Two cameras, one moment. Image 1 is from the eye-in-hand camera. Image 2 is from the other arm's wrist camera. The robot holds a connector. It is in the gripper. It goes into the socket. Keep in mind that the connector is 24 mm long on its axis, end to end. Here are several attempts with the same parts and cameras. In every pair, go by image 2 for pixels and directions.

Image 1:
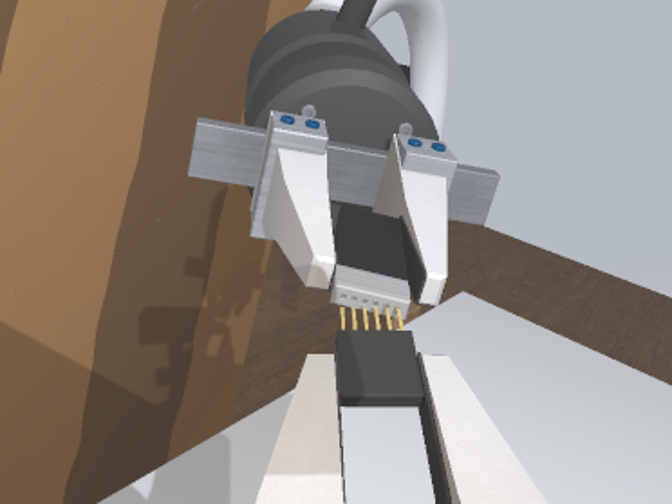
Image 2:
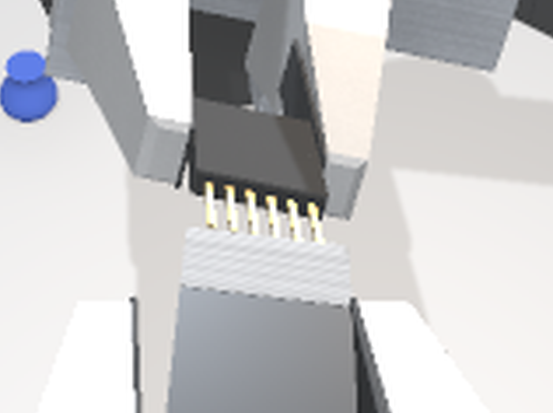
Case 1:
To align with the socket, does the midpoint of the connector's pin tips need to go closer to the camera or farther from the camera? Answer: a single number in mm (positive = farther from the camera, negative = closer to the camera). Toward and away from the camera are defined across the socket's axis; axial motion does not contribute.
-0.1

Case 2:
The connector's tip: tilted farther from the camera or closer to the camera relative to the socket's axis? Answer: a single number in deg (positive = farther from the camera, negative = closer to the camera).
-7

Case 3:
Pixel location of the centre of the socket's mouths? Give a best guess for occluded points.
[265, 251]

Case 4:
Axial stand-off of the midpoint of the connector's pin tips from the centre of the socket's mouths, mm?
2.0 mm

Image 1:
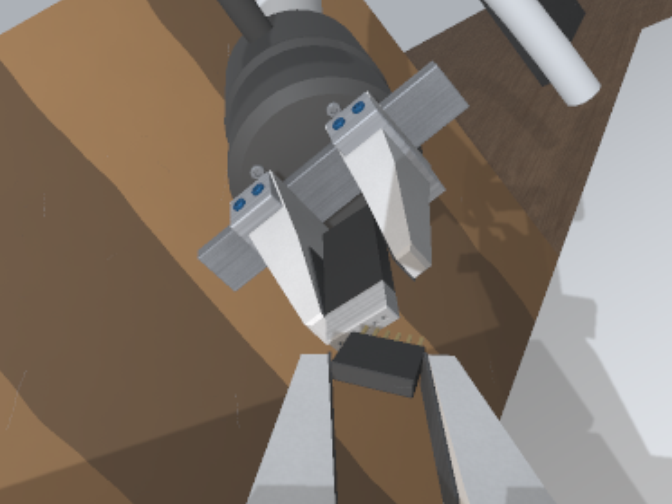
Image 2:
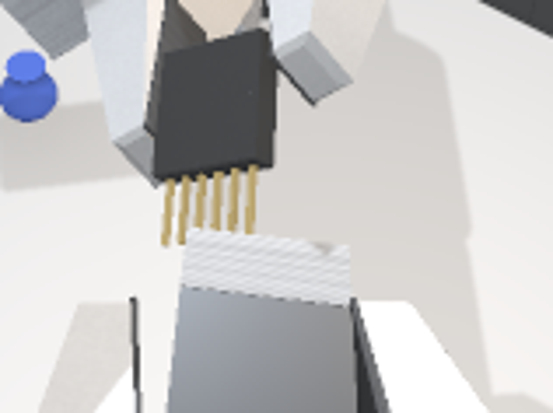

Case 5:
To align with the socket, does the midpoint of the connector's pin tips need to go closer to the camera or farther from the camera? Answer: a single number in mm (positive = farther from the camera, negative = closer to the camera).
-2.4

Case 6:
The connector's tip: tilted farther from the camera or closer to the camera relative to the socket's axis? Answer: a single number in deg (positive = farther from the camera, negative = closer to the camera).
+30

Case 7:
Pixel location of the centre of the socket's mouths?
[265, 251]

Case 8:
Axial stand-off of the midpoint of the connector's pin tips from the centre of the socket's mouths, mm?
2.9 mm

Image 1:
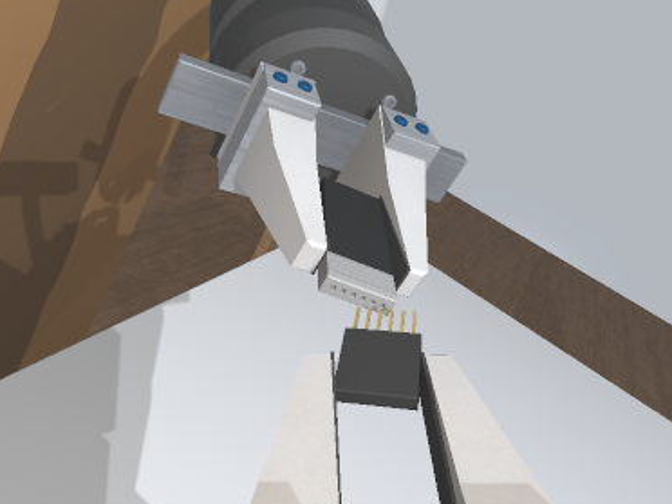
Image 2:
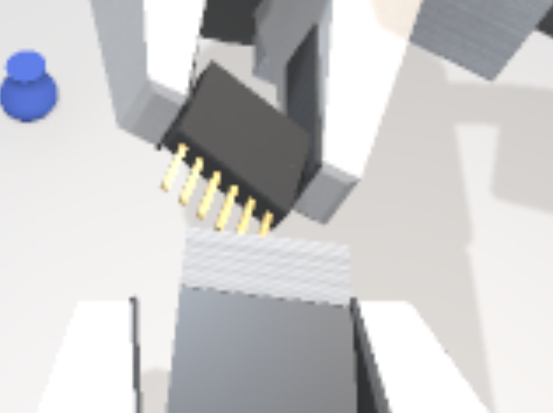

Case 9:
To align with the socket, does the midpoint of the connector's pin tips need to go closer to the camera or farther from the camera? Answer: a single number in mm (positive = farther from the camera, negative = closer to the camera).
+1.0

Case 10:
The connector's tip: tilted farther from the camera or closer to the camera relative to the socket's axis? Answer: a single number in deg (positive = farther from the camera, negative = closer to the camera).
-5

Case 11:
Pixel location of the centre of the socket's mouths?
[265, 251]

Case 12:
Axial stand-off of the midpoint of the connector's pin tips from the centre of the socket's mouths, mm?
2.2 mm

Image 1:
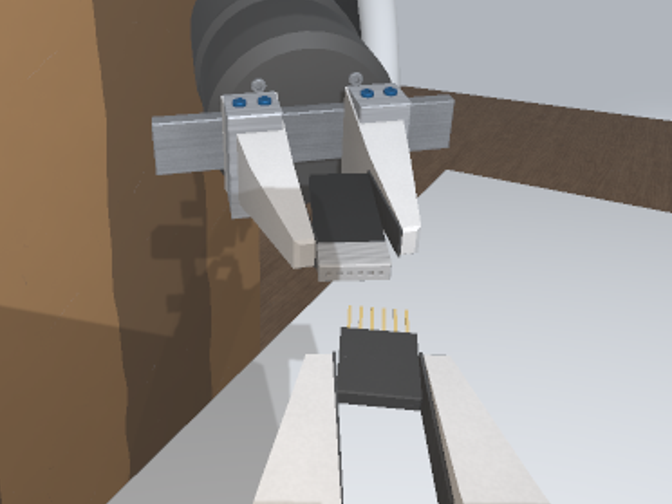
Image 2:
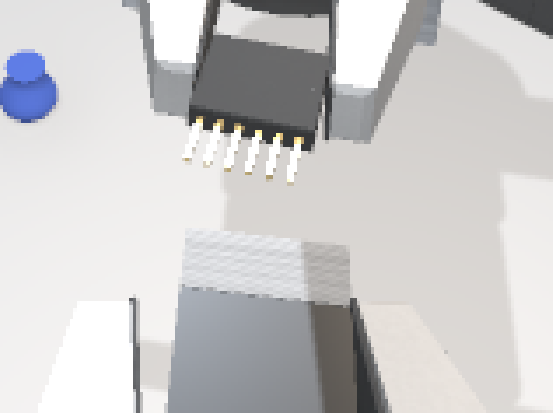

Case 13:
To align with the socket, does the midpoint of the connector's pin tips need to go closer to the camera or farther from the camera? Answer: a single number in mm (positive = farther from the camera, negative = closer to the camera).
+0.3

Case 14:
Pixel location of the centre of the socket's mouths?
[265, 251]

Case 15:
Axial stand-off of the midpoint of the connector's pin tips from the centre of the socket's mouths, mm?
12.1 mm

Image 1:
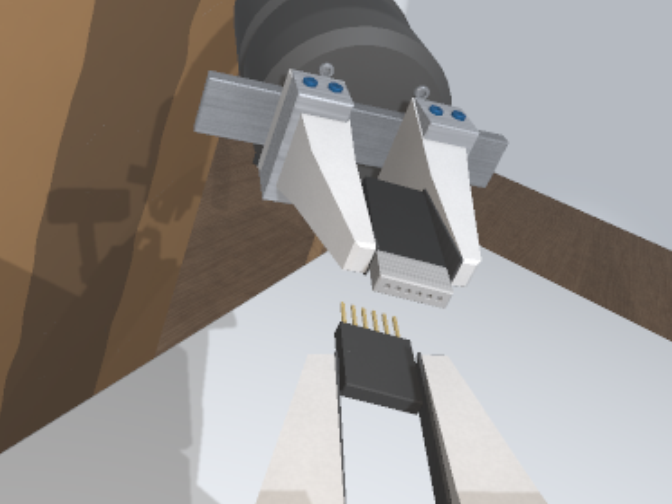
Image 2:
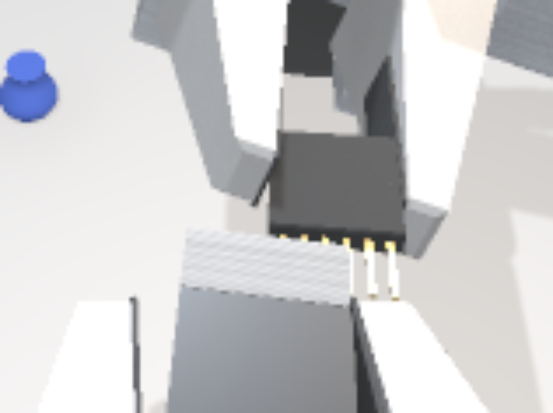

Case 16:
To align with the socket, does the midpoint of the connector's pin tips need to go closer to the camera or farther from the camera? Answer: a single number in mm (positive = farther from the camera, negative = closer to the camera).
-7.3

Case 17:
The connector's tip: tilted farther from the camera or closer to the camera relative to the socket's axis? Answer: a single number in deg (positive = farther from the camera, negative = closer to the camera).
+2

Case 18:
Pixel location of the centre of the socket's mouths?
[265, 251]

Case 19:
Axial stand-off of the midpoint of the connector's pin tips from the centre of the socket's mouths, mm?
1.6 mm
